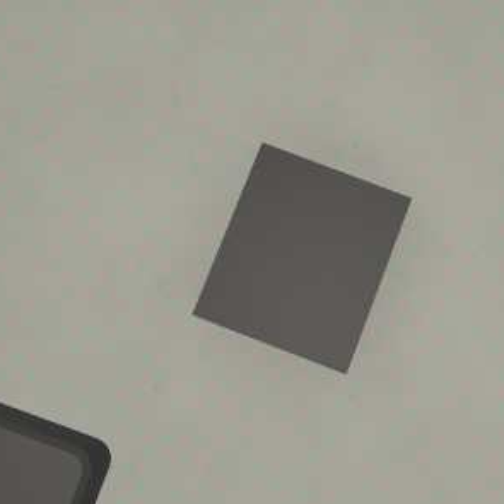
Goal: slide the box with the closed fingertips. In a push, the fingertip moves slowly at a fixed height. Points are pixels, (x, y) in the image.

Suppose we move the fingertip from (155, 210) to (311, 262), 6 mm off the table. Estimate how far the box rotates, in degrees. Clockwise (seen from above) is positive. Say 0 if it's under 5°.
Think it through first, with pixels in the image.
In the image, it goes mostly right.
The center of mass is at (304, 259).
The push's line passes through the center of mass.
Pushing right, through the center of mass, slides it with almost no turn.
Answer: 0
